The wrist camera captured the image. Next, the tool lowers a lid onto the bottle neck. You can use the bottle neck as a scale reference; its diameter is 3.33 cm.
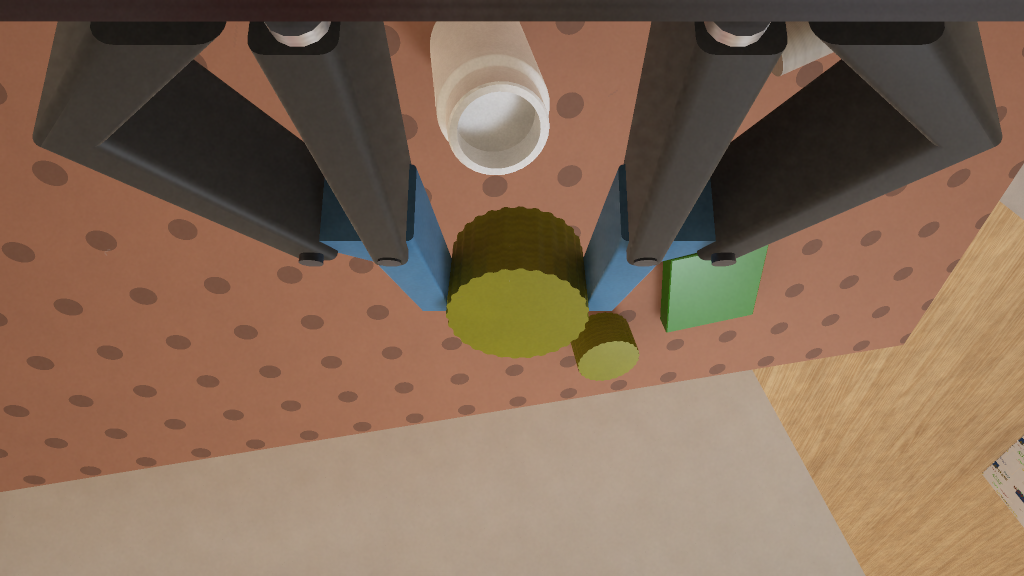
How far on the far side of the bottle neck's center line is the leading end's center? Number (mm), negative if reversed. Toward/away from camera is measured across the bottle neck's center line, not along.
+20.7
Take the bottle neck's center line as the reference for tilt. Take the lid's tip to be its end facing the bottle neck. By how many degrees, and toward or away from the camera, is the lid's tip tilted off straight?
2.3 degrees, toward the camera.
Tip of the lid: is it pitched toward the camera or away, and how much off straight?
Toward, 2.3°
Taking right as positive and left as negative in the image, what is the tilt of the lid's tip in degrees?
9.1°
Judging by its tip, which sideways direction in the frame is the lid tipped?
Right
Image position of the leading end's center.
x=517, y=256
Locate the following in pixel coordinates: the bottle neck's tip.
x=499, y=132
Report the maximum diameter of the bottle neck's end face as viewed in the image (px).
99
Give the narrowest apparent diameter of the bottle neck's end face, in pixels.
88
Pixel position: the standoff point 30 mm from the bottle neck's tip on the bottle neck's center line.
x=512, y=184
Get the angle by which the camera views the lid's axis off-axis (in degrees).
45.2
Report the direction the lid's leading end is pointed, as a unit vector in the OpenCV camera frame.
[0.00, -0.75, 0.66]
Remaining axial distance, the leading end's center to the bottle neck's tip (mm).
37.3 mm
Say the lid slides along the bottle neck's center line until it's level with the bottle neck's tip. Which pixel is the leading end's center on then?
x=501, y=186
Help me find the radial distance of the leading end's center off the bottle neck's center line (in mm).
21.0
